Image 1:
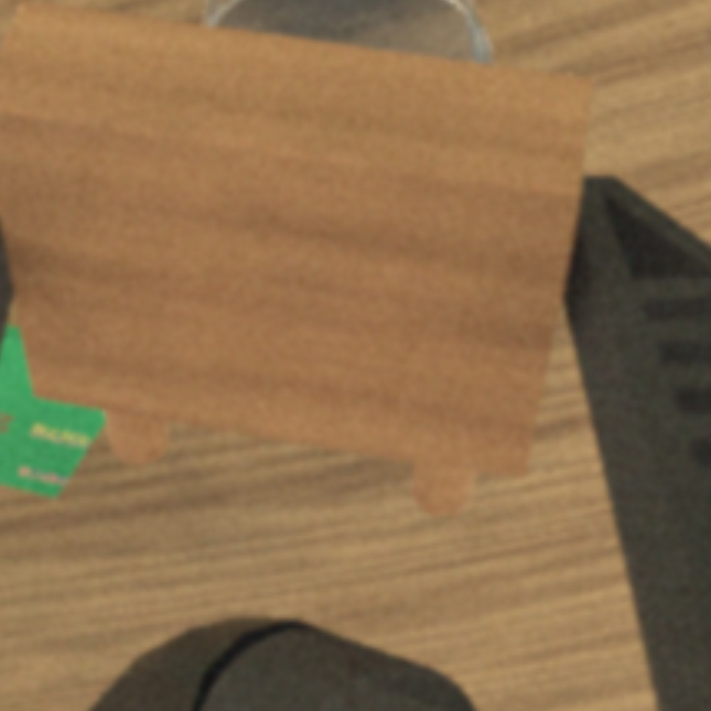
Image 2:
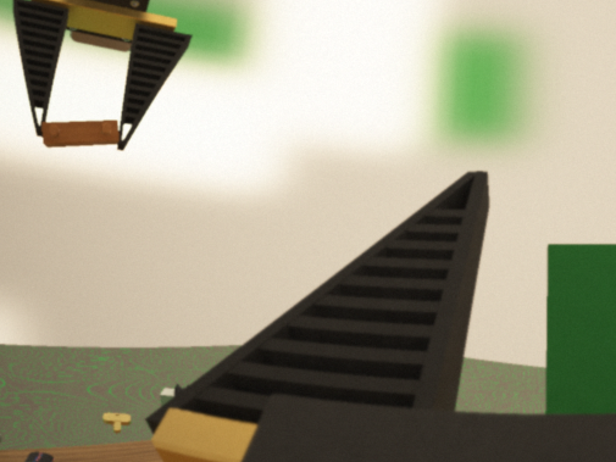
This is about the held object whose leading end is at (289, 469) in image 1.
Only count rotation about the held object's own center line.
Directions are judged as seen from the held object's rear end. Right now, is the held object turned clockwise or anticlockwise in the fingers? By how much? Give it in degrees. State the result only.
Clockwise, 11°
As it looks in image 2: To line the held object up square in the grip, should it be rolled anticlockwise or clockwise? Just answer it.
Clockwise
